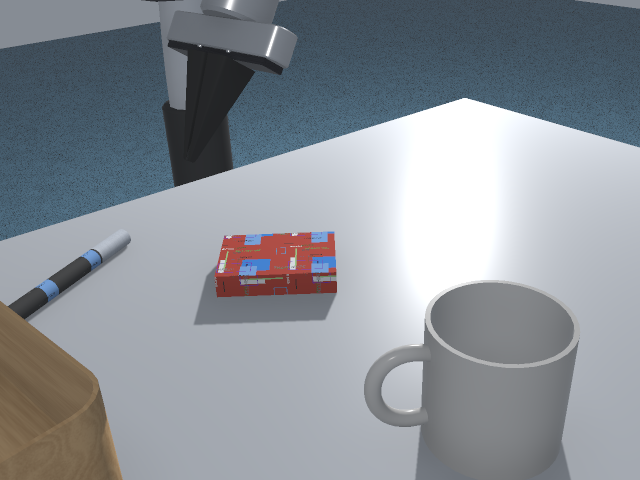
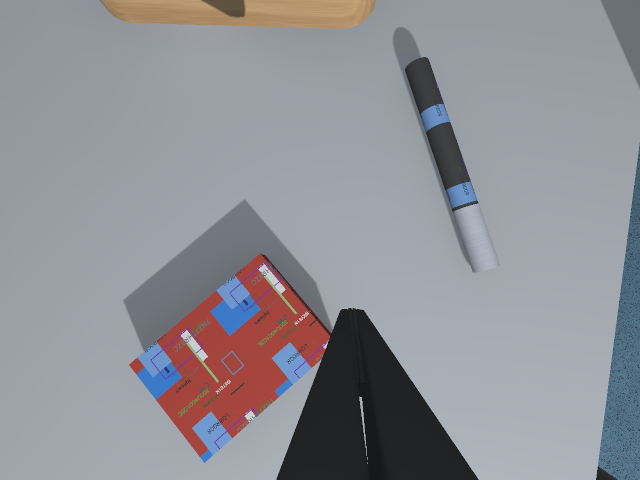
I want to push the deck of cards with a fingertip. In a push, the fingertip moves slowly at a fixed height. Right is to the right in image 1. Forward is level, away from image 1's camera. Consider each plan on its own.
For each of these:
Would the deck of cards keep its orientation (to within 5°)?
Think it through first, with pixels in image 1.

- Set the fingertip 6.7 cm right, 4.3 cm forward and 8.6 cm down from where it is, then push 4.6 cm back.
Center of mass: (278, 262)
Path: (280, 227) to (278, 252)
The line of the push goes through the center of mass.
That leaves almost no lever to turn it.
Answer: Yes.

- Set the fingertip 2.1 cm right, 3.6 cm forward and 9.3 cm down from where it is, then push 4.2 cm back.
Center of mass: (278, 262)
Path: (231, 239) to (226, 261)
Looking along the push, its line passes 4.6 cm right of the center of mass.
Pushing on the right turns it counterclockwise.
Answer: No.

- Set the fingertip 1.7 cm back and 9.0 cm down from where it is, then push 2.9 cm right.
Center of mass: (278, 262)
Path: (199, 266) to (233, 265)
The line of the push goes through the center of mass.
That leaves almost no lever to turn it.
Answer: Yes.

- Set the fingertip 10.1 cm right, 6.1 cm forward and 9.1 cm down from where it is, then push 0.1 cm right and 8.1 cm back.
Center of mass: (278, 262)
Path: (317, 221) to (317, 265)
Looking along the push, its line passes 3.4 cm left of the center of mass.
Pushing on the left turns it clockwise.
Answer: No.

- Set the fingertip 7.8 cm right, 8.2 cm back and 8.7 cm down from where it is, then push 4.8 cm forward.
Center of mass: (278, 262)
Path: (286, 302) to (288, 270)
Looking along the push, its line passes 1.0 cm right of the center of mass.
Pushing on the right turns it counterclockwise.
Answer: No.
